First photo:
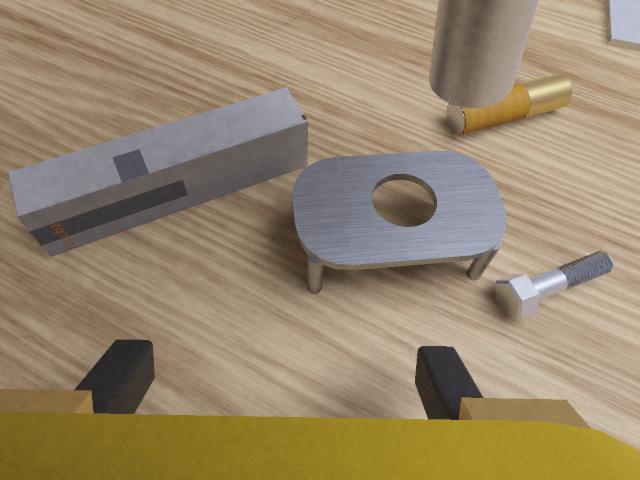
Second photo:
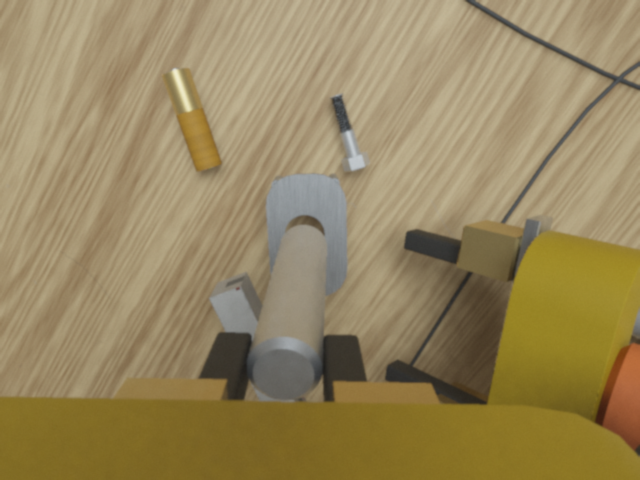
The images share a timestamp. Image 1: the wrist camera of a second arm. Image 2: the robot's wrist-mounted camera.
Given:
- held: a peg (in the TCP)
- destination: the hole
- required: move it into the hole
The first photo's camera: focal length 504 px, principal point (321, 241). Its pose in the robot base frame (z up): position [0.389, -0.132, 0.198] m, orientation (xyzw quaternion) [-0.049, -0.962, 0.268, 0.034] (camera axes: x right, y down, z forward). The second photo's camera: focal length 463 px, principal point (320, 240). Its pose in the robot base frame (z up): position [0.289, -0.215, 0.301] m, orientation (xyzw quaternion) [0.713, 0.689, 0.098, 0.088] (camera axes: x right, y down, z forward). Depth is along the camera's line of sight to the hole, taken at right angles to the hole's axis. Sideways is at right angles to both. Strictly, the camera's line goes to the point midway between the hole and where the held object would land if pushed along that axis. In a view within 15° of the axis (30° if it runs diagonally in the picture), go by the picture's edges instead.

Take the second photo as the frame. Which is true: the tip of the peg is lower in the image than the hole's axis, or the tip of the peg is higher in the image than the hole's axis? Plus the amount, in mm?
7.2 mm higher
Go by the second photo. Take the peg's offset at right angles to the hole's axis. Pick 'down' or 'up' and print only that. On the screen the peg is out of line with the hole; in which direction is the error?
up
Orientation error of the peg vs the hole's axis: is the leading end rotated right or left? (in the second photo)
right
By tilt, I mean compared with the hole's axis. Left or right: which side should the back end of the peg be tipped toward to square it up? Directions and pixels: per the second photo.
Right
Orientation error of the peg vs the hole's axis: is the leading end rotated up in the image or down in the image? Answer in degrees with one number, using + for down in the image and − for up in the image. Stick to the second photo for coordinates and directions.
-6
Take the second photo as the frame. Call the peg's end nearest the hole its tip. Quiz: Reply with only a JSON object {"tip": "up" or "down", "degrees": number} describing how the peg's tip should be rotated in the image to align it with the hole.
{"tip": "down", "degrees": 6}
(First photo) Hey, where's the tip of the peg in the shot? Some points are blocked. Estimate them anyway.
(469, 86)
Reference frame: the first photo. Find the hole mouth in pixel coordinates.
(404, 199)
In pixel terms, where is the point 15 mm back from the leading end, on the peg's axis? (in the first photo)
(481, 29)
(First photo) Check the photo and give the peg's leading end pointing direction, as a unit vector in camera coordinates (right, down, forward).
[0.08, 0.55, 0.83]
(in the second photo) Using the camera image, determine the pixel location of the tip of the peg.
(304, 245)
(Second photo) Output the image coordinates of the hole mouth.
(304, 234)
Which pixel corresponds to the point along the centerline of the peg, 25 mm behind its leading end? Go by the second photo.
(299, 270)
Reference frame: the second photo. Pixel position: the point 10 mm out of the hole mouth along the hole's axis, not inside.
(304, 239)
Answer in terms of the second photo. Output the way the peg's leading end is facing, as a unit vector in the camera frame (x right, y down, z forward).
[0.03, -0.37, 0.93]
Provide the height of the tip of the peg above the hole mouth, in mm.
45.3
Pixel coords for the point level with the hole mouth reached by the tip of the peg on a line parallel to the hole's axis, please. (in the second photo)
(305, 220)
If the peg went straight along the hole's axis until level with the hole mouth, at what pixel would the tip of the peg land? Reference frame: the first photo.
(427, 199)
